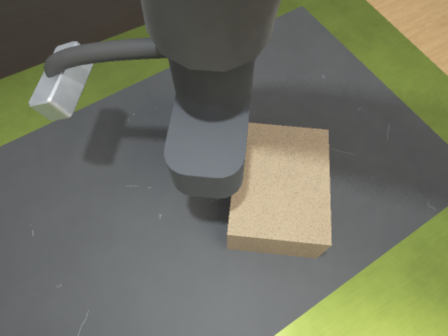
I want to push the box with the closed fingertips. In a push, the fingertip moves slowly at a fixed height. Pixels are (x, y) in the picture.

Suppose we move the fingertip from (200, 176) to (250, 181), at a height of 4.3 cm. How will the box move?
It slides along with almost no turn.
